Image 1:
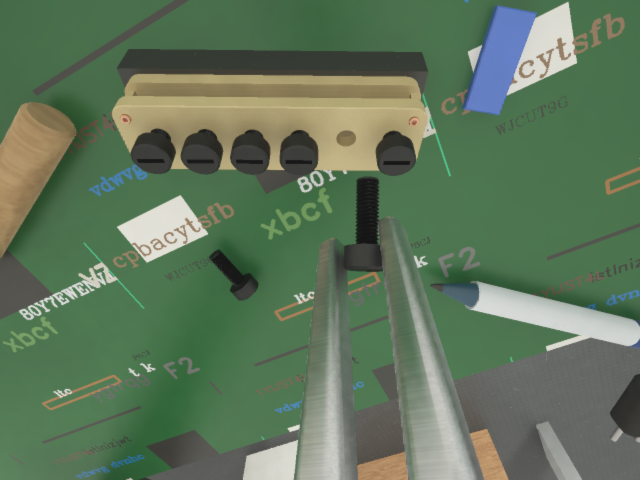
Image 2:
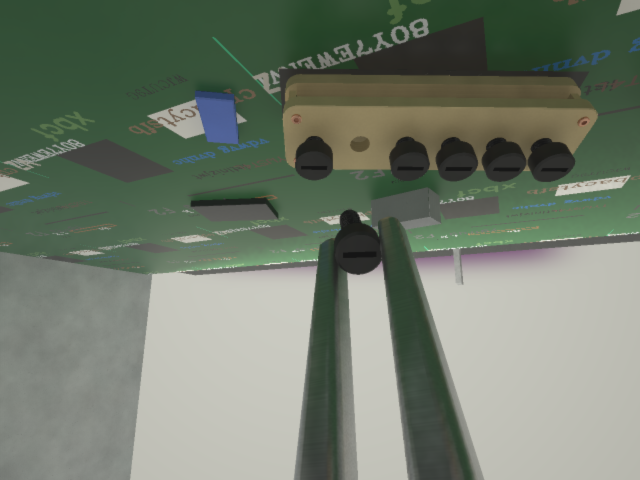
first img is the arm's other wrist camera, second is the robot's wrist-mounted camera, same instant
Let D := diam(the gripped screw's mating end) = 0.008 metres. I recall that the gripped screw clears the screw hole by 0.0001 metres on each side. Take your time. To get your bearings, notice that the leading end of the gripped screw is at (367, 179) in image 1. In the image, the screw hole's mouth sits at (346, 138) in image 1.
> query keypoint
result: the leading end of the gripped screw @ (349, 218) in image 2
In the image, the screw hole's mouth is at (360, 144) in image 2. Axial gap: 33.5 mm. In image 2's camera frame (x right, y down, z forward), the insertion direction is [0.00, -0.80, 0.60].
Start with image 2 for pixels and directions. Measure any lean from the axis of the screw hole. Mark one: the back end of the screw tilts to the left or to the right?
right
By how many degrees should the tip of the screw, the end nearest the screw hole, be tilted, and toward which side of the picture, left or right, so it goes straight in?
5.5° to the right
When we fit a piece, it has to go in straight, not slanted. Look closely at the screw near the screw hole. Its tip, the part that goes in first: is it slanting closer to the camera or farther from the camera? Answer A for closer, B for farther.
B
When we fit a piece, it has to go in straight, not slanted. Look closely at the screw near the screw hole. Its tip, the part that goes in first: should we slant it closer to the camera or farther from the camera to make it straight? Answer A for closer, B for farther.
A
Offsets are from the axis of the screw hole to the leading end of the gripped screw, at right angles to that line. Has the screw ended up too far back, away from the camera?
Yes
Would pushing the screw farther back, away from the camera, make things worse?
Yes
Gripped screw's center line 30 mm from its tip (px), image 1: (366, 267)
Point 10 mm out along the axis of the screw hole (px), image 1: (347, 154)
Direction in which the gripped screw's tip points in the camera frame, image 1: [0.03, -0.99, 0.15]
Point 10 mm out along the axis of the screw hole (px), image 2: (361, 160)
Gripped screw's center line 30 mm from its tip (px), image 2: (359, 253)
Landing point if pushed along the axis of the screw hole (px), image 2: (345, 160)
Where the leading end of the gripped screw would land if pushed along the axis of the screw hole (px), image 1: (361, 120)
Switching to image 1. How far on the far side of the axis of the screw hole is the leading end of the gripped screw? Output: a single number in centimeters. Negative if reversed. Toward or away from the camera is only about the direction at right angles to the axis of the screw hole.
-0.8
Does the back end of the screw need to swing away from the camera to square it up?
No
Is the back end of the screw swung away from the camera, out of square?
Yes
